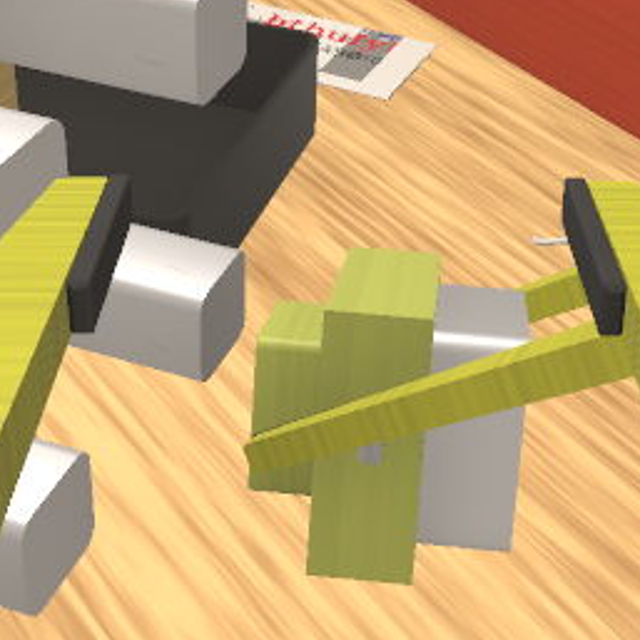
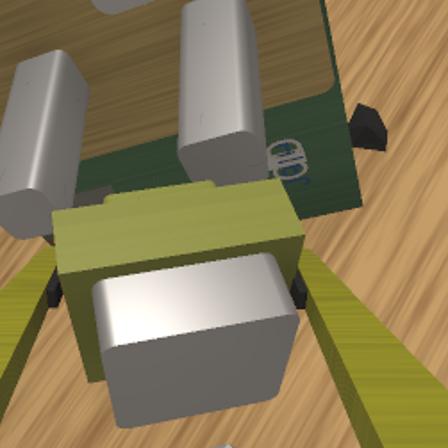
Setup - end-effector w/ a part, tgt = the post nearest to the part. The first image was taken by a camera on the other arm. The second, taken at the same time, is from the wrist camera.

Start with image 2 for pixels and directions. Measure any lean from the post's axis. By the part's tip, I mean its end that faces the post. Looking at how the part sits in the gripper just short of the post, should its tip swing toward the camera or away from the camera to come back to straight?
Its tip should swing 6° toward the camera.
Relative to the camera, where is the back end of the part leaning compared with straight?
Toward the camera
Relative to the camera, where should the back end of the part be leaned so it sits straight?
Away from the camera
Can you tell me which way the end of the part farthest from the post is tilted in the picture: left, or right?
Right
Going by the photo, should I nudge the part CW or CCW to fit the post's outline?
Nudge it 22° CCW.
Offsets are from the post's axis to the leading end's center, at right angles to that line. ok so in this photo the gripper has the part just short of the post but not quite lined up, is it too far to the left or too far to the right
too far to the left
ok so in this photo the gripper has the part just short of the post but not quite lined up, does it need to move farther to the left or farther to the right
farther to the right
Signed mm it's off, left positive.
16 mm
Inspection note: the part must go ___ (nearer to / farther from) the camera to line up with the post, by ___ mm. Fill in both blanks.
Nearer to, 6 mm
